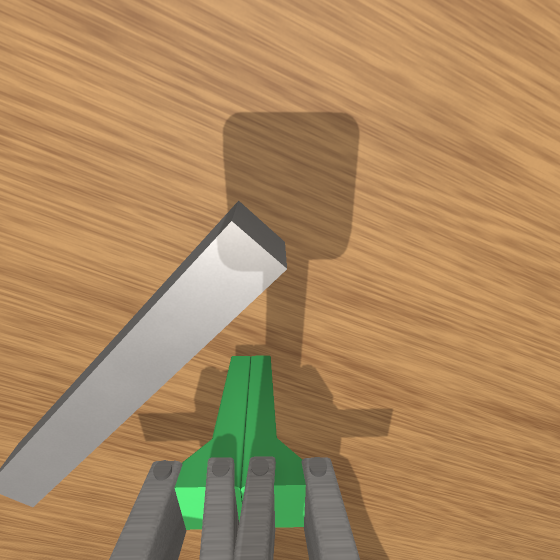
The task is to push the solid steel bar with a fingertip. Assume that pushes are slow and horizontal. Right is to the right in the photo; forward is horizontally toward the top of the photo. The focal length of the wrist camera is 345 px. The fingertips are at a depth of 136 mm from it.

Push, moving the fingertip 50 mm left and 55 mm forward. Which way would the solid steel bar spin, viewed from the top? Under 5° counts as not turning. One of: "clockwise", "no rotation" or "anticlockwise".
anticlockwise

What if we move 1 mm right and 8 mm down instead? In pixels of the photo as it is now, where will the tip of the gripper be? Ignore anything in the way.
[256, 362]
